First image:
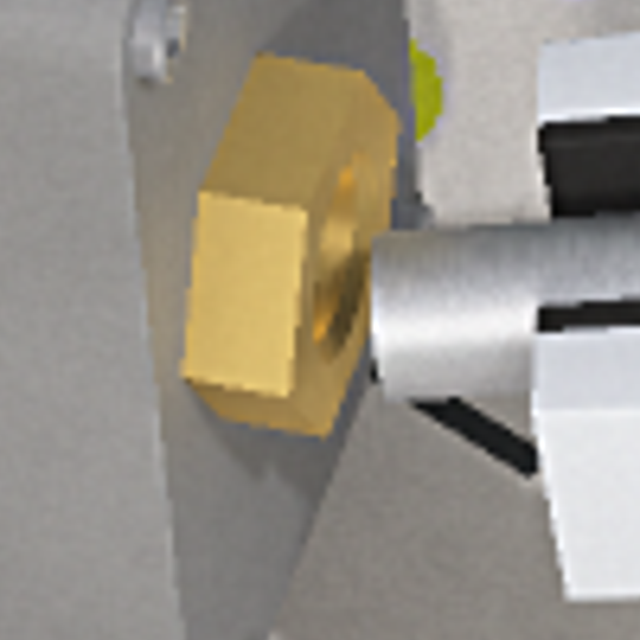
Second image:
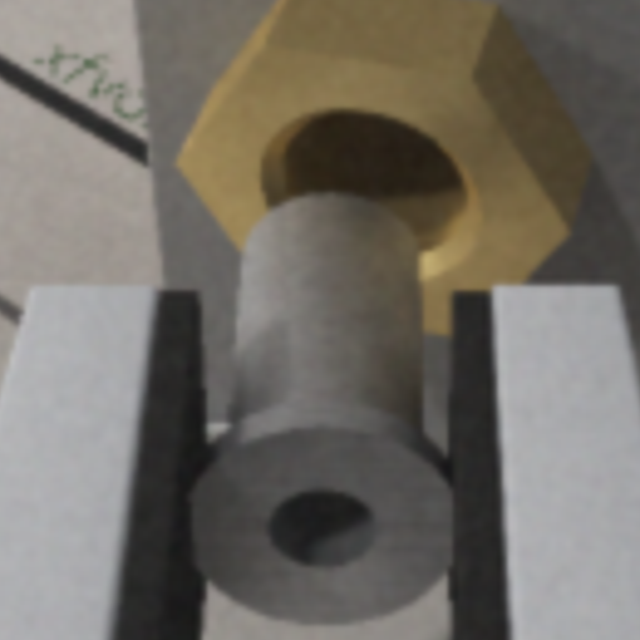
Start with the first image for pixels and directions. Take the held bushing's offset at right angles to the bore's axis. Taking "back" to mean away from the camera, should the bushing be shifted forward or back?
forward
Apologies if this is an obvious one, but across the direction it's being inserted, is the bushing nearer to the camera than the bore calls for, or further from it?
further
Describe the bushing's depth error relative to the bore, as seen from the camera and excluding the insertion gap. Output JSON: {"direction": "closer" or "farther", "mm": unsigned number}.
{"direction": "farther", "mm": 1.5}
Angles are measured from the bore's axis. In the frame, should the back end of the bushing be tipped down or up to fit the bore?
down
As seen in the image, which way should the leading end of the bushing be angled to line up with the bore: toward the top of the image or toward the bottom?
top
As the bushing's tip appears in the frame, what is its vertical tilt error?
Tip tilted down
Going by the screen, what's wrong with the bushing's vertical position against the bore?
It's low
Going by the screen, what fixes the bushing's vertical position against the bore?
Bring it higher
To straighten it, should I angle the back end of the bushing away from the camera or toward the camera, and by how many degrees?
Toward the camera, 6.1 degrees
